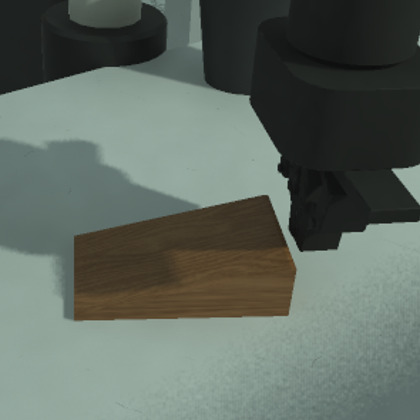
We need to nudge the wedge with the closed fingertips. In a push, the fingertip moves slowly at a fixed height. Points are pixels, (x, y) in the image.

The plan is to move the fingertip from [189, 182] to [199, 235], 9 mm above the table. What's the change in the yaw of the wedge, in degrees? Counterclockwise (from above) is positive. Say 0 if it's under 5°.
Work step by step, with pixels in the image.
In the image, it goes mostly down.
The center of mass is at [202, 260].
The push's line passes through the center of mass.
Pushing down, through the center of mass, slides it with almost no turn.
Answer: 0
